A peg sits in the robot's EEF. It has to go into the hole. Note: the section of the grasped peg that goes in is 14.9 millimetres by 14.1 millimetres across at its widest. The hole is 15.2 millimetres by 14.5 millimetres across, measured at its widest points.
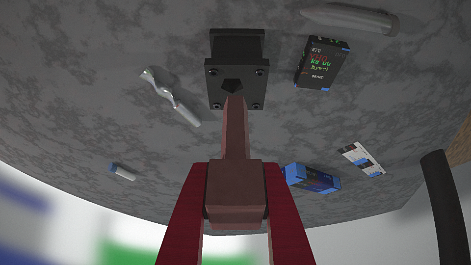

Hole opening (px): (232, 85)
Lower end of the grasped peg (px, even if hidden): (235, 103)
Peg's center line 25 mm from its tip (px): (235, 130)
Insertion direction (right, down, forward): [0.01, -0.85, 0.53]
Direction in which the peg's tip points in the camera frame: [0.00, -0.69, 0.73]
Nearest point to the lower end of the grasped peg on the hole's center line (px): (231, 100)
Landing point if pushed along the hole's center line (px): (235, 87)
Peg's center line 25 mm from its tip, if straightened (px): (235, 137)

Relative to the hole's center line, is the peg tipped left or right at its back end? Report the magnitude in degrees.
0.2° right

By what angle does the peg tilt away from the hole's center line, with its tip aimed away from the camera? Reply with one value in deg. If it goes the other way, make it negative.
14.5

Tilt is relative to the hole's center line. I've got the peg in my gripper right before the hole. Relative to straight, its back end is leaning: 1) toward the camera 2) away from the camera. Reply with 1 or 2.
1

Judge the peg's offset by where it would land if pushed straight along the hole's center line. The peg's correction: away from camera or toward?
Toward the camera.

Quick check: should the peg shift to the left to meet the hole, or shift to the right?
It should shift to the left.

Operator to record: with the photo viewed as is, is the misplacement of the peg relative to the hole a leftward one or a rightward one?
Rightward
